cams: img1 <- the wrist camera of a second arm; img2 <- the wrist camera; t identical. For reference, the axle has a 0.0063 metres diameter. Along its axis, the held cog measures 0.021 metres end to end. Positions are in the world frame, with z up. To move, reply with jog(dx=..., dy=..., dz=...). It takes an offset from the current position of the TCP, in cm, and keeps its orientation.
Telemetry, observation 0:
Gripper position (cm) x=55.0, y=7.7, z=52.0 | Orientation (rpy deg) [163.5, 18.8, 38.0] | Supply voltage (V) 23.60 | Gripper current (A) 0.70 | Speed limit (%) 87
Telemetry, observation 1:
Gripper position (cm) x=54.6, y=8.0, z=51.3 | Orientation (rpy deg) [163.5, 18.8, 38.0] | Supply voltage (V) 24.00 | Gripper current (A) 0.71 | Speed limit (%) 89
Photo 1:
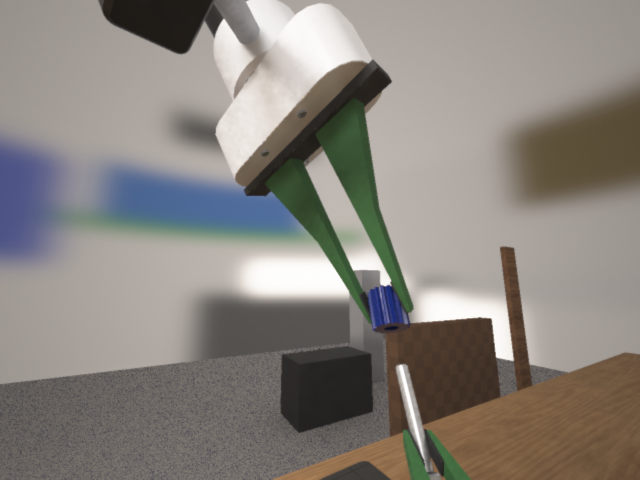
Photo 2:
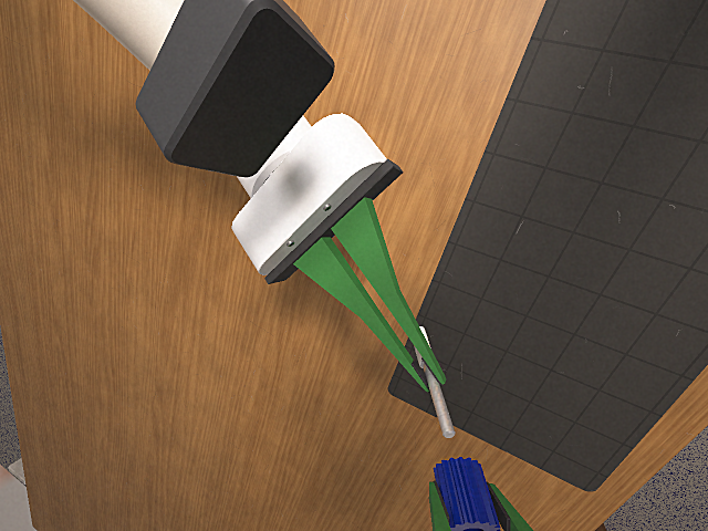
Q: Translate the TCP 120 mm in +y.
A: jog(dx=0.0, dy=12.0, dz=0.0)
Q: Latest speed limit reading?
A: 89%
